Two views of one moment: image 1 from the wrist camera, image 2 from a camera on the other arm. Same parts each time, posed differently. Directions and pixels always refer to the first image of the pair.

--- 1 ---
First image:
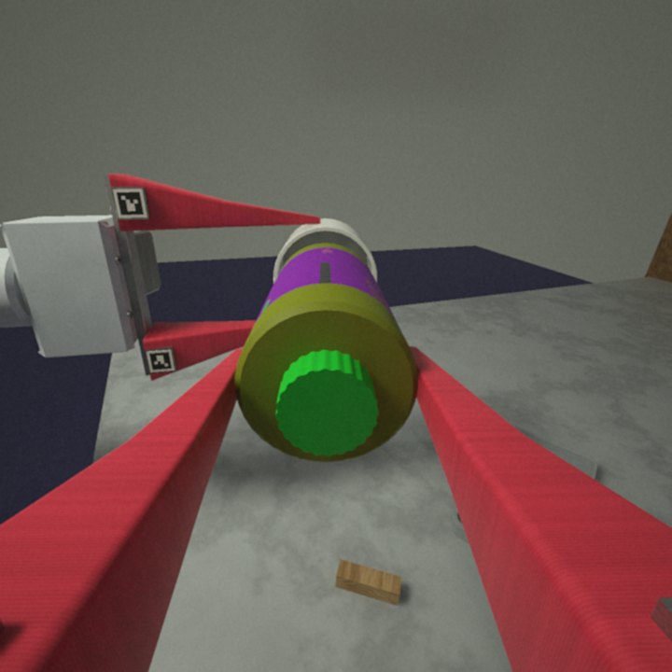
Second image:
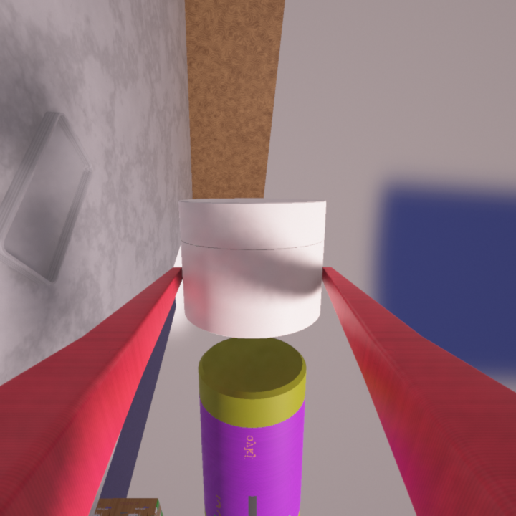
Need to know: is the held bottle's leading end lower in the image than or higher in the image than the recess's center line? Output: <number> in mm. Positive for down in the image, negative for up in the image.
0.0

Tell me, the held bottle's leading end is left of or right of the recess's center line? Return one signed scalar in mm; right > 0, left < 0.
0.0

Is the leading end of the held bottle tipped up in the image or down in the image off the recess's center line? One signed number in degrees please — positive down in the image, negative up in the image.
0
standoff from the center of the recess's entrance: 29.7 mm

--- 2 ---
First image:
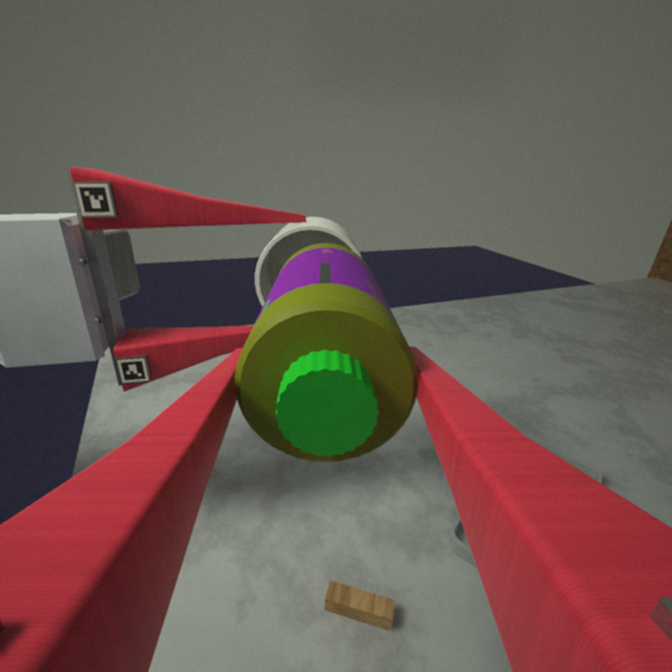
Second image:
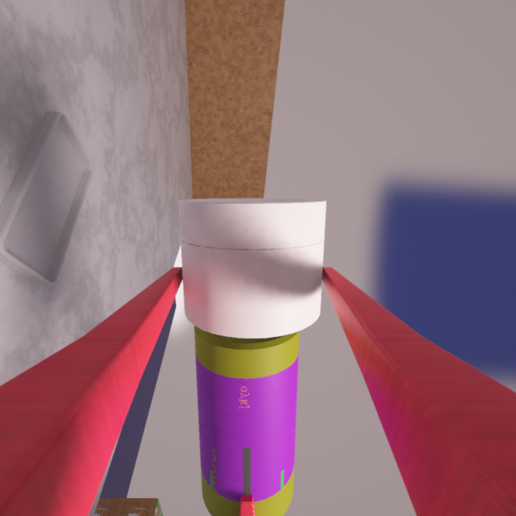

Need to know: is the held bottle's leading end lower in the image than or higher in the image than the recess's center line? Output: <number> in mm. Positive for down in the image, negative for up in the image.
2.8

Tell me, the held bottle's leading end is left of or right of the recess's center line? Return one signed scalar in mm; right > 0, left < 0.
8.5

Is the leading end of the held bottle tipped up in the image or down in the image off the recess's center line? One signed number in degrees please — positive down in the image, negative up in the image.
0
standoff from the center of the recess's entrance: 10.8 mm

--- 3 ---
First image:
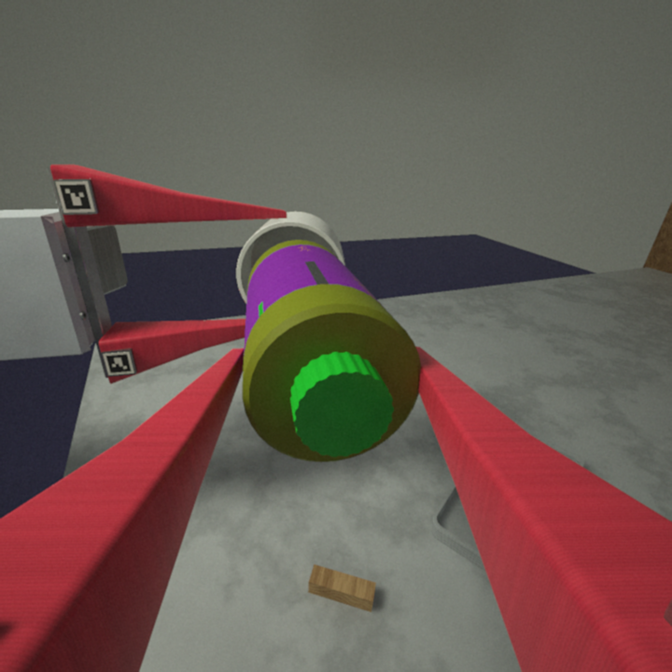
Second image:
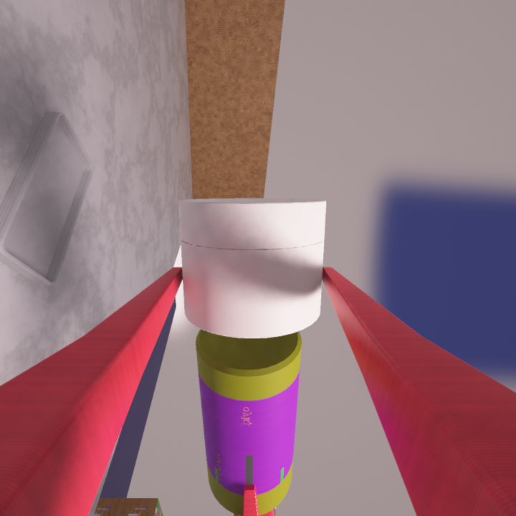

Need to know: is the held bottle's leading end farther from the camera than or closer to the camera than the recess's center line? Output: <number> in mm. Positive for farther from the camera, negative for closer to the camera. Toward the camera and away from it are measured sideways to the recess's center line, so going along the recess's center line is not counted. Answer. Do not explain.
0.4

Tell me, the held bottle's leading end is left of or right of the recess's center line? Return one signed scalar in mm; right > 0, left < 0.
5.5

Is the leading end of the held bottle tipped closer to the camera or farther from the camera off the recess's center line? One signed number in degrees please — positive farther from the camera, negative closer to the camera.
3
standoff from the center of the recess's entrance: 18.0 mm

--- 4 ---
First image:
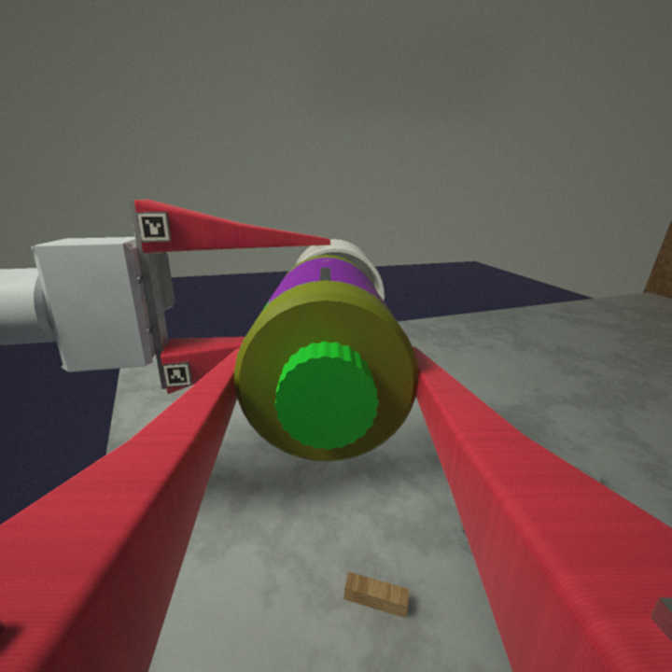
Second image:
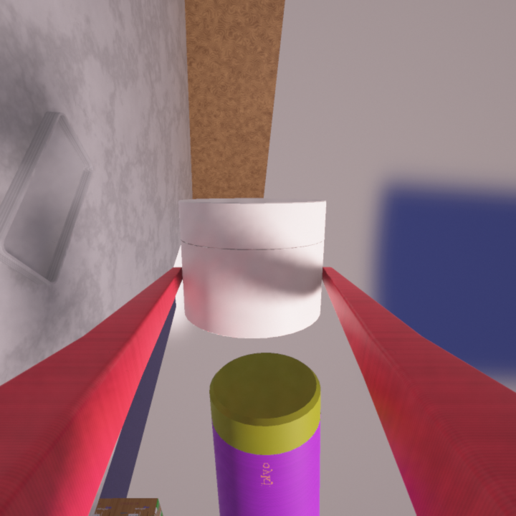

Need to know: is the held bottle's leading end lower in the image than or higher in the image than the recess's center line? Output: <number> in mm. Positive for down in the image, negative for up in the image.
-6.1

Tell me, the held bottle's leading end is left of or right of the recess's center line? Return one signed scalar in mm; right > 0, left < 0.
-6.2

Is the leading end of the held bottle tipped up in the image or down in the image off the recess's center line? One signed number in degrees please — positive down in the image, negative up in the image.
2
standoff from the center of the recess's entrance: 37.9 mm
